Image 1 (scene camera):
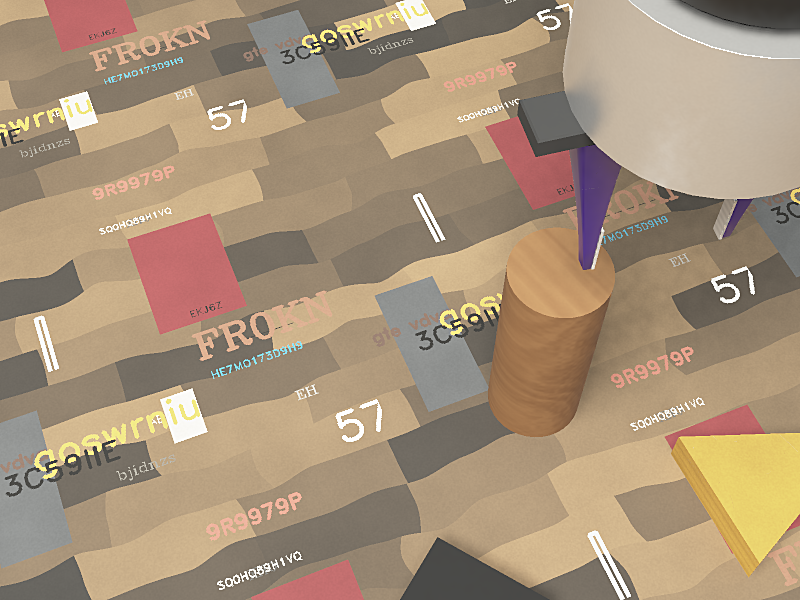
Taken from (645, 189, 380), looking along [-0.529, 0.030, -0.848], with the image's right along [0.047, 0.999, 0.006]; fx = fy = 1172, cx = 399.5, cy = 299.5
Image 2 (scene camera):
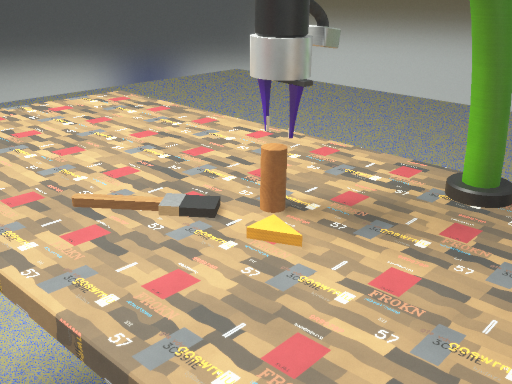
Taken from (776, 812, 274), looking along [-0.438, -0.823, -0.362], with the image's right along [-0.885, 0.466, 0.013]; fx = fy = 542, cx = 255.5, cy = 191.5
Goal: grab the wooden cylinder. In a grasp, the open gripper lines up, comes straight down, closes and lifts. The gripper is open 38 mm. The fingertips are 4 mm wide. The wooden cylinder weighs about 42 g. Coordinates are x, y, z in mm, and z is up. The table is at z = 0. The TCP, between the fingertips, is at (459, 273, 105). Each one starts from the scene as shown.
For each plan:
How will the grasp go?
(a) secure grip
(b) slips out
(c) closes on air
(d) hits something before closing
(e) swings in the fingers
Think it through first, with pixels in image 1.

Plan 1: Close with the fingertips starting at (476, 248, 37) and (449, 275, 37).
Open fingertips: (549, 412) and (617, 336)
Their height above the table: 37 mm
Way in: clear.
The fingers overlap it by 45 mm from their tips.
They meet a corner or a slope.
That's too steep for friction to hold.
Answer: b

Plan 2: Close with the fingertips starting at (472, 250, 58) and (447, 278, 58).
Open fingertips: (560, 369) and (638, 297)
Their height above the table: 58 mm
Way in: clear.
The fingers overlap it by 24 mm from their tips.
They meet a corner or a slope.
That's too steep for friction to hold.
Answer: b
